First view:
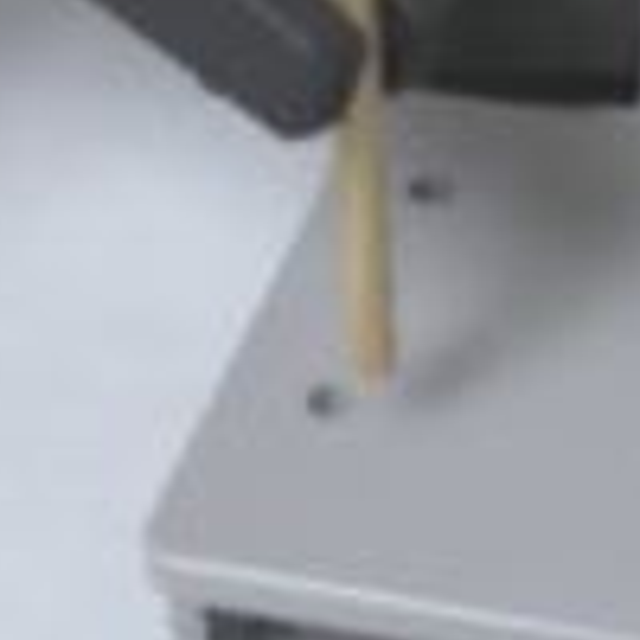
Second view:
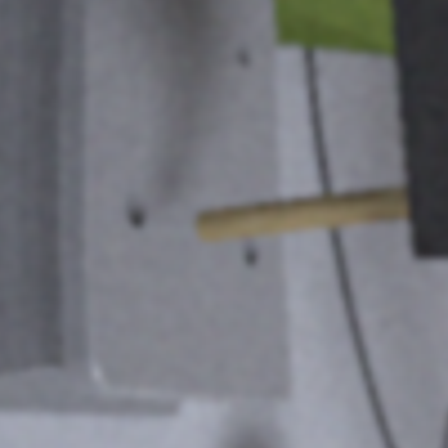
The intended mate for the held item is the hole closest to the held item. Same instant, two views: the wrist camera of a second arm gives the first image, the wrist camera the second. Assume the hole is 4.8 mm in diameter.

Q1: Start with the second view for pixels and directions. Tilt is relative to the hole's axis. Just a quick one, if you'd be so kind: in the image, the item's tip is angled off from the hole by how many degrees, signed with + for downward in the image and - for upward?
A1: -3°
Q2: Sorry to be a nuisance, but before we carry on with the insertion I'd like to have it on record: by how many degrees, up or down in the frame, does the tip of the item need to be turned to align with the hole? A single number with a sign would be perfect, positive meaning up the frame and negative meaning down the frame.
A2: -3°
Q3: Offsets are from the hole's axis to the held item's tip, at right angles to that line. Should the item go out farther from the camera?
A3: No
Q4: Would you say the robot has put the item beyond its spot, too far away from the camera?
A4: Yes
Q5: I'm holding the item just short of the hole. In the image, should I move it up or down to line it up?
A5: up
